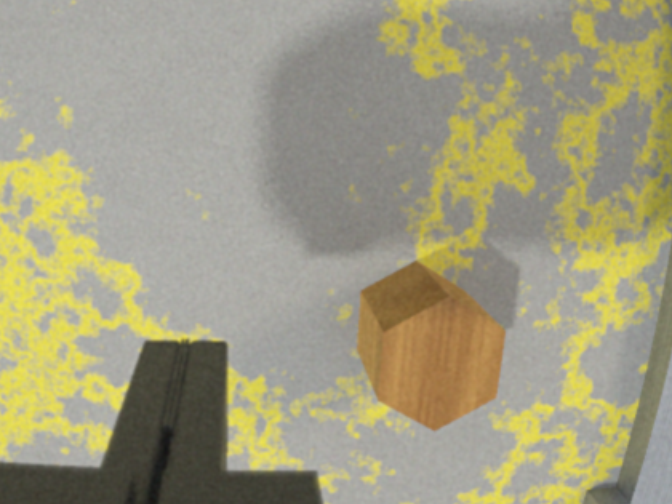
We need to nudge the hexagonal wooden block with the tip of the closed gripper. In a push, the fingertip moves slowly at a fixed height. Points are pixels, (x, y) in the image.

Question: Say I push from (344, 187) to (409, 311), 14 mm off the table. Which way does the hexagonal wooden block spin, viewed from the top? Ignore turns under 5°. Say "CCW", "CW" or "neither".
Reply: neither
